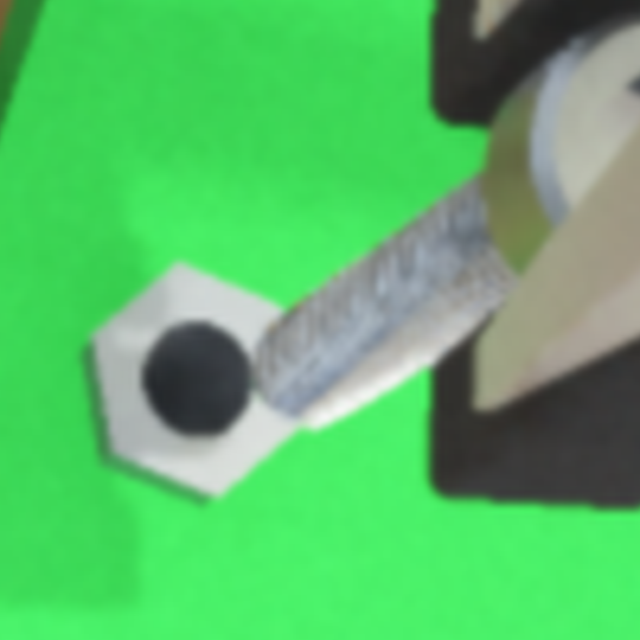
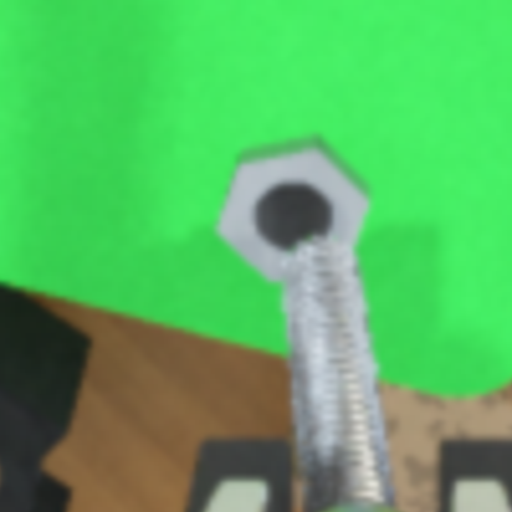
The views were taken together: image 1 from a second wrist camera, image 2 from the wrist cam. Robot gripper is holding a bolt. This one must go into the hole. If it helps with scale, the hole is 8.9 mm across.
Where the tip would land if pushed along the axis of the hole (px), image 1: x=232, y=429
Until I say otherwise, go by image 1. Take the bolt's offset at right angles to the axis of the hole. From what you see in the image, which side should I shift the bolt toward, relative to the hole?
The left
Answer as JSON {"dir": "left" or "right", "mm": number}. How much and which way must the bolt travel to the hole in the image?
{"dir": "left", "mm": 3}
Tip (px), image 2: x=320, y=268
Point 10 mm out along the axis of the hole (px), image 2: x=289, y=264
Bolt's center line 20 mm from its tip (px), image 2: x=334, y=385
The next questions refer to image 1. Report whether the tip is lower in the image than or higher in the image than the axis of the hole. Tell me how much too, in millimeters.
4 mm lower
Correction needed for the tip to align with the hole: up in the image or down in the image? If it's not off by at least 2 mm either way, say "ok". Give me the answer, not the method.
Up
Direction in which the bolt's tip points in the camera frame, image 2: [-0.14, -0.33, 0.93]
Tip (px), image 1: x=303, y=367
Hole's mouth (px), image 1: x=198, y=379
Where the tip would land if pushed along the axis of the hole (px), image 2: x=324, y=194
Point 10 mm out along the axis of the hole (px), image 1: x=241, y=337
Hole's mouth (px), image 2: x=293, y=216
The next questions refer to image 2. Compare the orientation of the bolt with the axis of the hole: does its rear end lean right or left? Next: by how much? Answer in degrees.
5 degrees right
